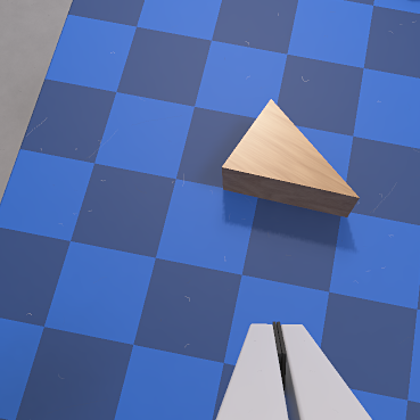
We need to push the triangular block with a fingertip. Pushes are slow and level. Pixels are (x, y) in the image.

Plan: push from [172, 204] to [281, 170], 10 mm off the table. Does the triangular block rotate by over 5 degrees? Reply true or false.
true
